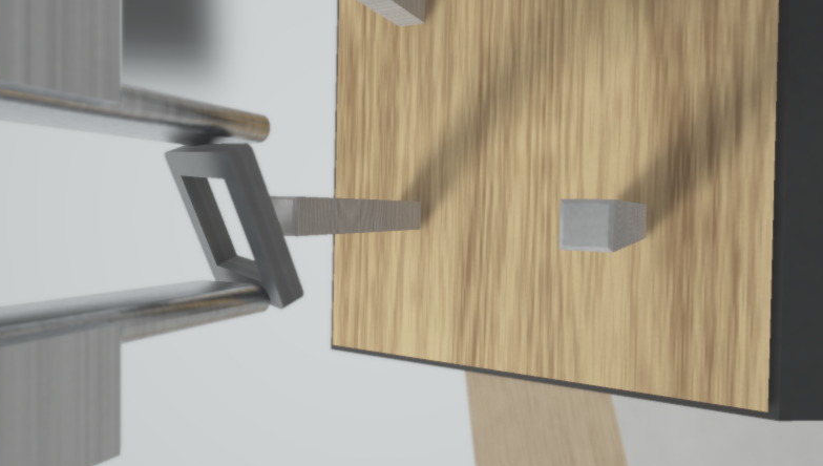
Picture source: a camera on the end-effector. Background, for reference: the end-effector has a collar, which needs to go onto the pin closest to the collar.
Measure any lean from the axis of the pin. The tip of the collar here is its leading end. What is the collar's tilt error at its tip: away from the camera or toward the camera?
The tip is off by 24° toward the camera.

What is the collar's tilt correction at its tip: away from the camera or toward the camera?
The tip needs 24° away from the camera.

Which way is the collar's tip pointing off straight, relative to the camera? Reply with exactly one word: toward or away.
toward

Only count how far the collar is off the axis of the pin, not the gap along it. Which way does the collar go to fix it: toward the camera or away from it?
Away from the camera, 1.8 mm.

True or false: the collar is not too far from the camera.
True

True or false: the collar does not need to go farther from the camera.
False

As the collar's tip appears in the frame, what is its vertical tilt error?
Tip tilted up

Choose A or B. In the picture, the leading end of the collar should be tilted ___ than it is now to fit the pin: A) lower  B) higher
A

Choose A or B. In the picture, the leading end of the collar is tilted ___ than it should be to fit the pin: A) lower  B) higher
B
